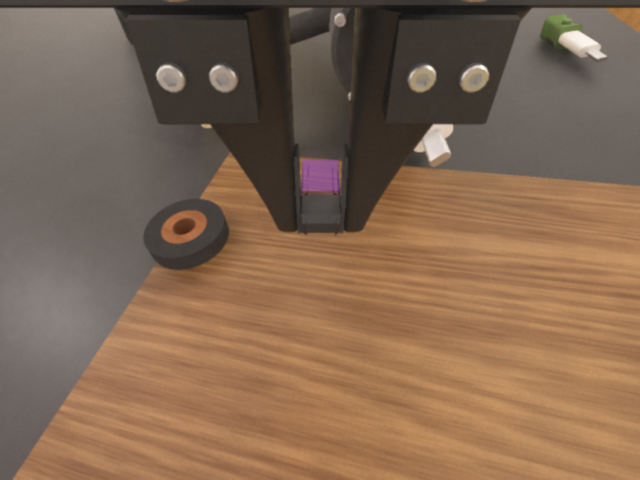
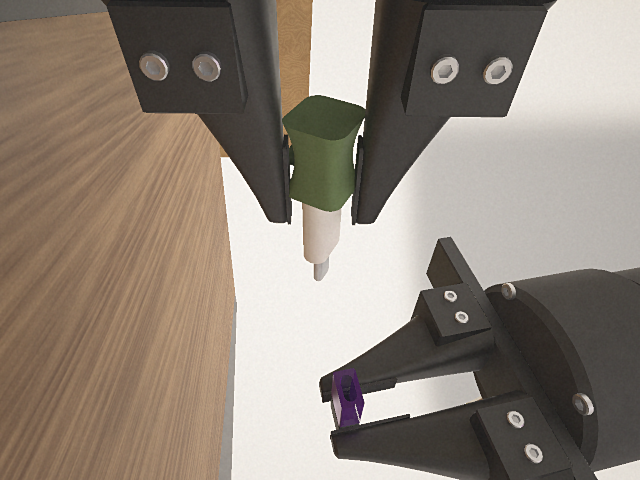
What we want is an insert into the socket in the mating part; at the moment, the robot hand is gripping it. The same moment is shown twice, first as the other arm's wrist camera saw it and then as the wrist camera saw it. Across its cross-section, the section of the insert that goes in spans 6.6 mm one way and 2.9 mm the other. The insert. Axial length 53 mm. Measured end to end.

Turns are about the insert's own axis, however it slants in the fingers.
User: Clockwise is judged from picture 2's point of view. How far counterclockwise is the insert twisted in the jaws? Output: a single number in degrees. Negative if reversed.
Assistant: -28
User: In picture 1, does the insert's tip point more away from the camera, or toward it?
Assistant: Toward
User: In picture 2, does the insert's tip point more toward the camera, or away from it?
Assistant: Away
